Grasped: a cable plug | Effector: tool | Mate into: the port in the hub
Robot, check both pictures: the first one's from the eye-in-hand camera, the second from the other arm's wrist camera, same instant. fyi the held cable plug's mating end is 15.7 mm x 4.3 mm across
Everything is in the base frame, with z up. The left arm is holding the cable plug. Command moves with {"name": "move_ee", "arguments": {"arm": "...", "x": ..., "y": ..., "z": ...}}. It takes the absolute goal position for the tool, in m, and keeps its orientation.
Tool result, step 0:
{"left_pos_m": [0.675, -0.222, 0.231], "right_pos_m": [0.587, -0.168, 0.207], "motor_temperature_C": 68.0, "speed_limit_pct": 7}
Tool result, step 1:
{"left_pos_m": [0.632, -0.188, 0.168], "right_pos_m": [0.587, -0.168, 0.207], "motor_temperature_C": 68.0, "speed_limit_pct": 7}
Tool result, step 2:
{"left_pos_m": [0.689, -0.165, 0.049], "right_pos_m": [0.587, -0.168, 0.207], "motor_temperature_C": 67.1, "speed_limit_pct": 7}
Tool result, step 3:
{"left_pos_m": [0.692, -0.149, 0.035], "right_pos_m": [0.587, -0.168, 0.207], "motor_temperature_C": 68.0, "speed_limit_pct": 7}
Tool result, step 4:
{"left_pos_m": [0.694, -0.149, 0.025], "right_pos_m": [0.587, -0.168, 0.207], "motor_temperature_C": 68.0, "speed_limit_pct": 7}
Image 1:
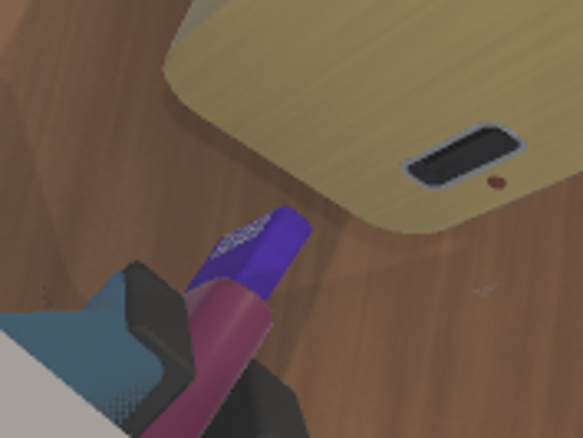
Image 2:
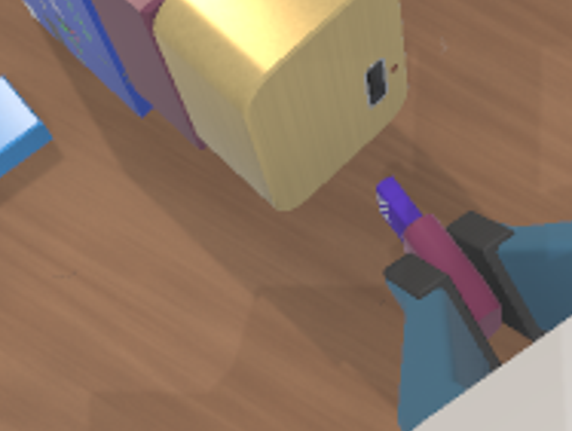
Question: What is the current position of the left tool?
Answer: [0.694, -0.149, 0.025]
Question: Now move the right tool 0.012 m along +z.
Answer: {"name": "move_ee", "arguments": {"arm": "right", "x": 0.587, "y": -0.168, "z": 0.219}}
